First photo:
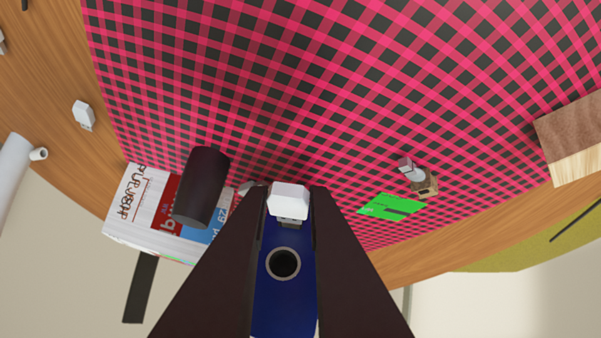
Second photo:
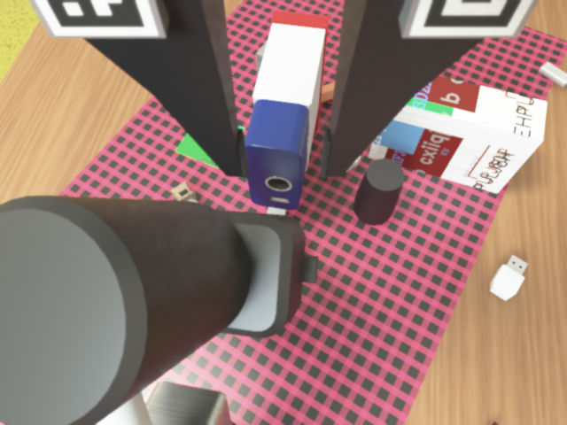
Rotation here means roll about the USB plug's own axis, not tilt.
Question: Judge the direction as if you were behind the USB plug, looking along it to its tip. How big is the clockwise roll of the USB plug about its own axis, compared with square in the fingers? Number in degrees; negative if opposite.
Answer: 9
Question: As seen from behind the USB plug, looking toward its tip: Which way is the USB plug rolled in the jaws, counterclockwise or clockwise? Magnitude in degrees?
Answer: clockwise, 9°
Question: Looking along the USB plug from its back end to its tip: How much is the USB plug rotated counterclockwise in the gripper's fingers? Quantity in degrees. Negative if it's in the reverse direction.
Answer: -9
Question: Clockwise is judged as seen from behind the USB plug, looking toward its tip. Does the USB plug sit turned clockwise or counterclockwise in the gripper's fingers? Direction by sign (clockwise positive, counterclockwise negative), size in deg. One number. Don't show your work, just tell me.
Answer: 9
